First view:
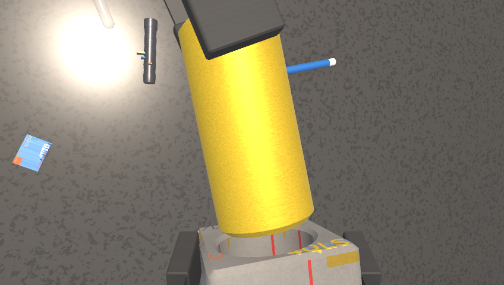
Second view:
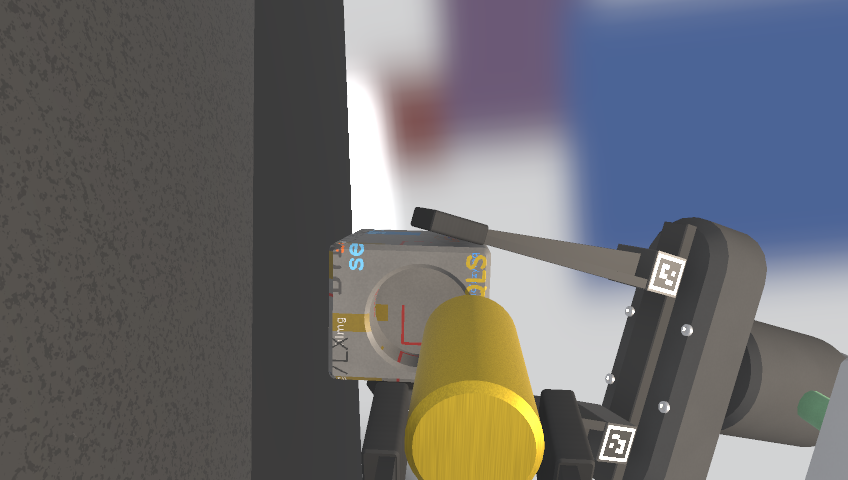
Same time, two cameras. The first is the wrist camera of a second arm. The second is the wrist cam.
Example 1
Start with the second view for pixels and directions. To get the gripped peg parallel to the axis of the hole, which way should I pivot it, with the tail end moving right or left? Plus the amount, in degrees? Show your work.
Tip at (469, 337)
50 mm back along its center line: (472, 414)
If it were straight, that would be at (476, 395)
The difference has a component of 3.6 px left
At about 4.11 px/mm, that's 3.6 / 4.11 = 0.9 mm
Its tail end leans asin(0.9 / 50) = 1° that way, so its tip points right
Answer: 1 deg right

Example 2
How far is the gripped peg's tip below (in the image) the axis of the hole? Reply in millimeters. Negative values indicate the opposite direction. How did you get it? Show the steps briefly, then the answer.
Tip at (469, 337), hole at (420, 319)
Gap along the axis ≈ 10.0 mm
Pushed straight in, it lands at (469, 329)
Its miss has a component of 9.5 px down in the image
Scale that way ≈ 2.77 px/mm
Offset = 9.5 / 2.77 = 3.4 mm
Answer: 3.4

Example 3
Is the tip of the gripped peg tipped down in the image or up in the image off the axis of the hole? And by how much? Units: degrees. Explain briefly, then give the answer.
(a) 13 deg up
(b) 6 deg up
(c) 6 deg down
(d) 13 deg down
Tip at (469, 337)
50 mm back along its center line: (472, 414)
If it were straight, that would be at (476, 395)
The difference has a component of 19.0 px down in the image
At about 3.92 px/mm, that's 19.0 / 3.92 = 4.8 mm
Its tail end leans asin(4.8 / 50) = 6° that way, so its tip points up in the image
Answer: b

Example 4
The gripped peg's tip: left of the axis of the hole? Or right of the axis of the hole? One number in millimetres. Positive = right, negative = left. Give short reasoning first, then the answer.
Tip at (469, 337), hole at (420, 319)
Gap along the axis ≈ 10.0 mm
Pushed straight in, it lands at (469, 329)
Its miss has a component of 49.1 px right
Scale that way ≈ 2.84 px/mm
Offset = 49.1 / 2.84 = 17.3 mm
Answer: 17.3
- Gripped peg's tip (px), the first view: (267, 222)
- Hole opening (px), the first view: (264, 237)
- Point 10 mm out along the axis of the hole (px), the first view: (262, 211)
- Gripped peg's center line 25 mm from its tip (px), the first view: (251, 146)
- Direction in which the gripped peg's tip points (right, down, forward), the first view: [0.20, 0.98, 0.04]
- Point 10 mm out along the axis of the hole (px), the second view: (418, 326)
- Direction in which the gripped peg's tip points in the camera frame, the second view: [0.06, -0.23, 0.97]
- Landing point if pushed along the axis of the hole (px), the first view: (270, 253)
